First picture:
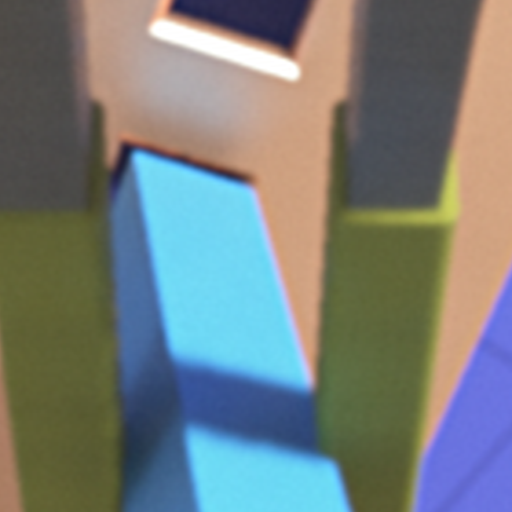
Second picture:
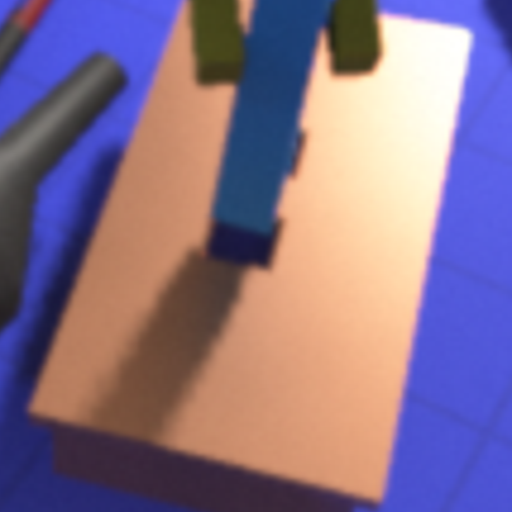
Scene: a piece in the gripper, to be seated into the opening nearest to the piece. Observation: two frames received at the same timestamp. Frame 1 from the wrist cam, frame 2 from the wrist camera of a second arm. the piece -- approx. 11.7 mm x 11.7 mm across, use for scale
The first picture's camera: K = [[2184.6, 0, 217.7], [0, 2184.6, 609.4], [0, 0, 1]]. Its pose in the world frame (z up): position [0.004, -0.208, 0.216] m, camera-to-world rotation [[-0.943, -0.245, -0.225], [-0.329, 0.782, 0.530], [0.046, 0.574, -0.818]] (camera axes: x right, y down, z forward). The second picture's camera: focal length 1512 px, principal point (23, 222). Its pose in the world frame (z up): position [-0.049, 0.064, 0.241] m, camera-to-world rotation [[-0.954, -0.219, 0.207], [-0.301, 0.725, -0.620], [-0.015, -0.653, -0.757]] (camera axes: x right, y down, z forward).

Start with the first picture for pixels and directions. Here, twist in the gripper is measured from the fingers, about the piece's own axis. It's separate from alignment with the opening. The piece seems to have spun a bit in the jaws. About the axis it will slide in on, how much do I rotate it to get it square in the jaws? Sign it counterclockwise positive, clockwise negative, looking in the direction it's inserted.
21.1°
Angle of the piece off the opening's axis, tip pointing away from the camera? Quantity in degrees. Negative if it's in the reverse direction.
1.0
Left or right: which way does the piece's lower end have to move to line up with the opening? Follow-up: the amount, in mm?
0.6 mm left
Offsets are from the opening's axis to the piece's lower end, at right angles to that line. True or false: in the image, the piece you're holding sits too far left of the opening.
False
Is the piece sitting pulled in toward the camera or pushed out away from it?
Pulled in toward the camera, 2.3 mm.
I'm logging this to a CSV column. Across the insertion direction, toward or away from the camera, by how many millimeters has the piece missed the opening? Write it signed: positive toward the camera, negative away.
2.3
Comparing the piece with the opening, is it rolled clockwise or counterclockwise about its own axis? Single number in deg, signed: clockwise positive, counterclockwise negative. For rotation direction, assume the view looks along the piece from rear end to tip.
1.9
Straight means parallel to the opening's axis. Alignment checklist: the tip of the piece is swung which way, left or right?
left
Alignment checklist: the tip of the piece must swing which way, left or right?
right
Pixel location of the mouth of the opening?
(164, 220)
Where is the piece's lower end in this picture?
(171, 224)
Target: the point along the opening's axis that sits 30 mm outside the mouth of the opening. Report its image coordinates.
(174, 371)
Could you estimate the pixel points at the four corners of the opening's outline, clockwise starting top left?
(121, 140), (250, 180), (206, 296), (81, 259)
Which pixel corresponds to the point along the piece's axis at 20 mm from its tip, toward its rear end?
(191, 320)
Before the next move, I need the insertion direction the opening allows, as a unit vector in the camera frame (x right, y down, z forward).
[-0.05, -0.57, 0.82]
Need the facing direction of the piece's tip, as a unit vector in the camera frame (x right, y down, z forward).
[-0.10, -0.56, 0.83]
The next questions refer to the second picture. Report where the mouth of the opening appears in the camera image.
(242, 236)
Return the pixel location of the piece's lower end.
(246, 206)
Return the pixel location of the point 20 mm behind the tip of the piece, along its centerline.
(263, 130)
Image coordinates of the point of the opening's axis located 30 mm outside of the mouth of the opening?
(258, 126)
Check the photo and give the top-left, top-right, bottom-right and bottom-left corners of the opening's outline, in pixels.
(216, 205), (282, 219), (268, 269), (201, 254)
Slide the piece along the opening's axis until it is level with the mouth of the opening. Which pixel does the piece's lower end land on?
(243, 227)
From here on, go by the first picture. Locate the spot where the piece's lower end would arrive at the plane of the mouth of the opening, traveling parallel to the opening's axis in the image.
(169, 197)
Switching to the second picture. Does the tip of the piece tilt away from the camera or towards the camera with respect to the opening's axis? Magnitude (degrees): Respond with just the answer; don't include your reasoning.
1.8° towards
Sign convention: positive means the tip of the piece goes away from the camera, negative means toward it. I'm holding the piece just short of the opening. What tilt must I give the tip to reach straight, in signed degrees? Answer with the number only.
1.8
